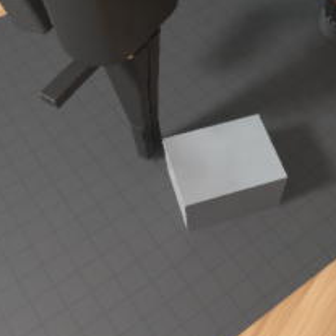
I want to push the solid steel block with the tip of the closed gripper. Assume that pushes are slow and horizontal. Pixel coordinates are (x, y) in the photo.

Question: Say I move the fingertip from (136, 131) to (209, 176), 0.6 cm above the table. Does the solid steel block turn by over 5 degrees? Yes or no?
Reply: Yes
